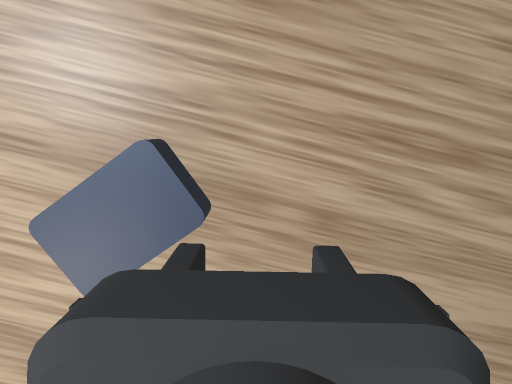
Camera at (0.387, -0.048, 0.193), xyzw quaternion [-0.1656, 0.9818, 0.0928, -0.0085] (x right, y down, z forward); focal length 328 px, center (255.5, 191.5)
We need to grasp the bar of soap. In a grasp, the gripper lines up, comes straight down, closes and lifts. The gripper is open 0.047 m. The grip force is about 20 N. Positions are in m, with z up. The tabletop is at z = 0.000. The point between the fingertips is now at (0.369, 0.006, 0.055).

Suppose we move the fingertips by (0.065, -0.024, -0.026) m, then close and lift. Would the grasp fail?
Yes.
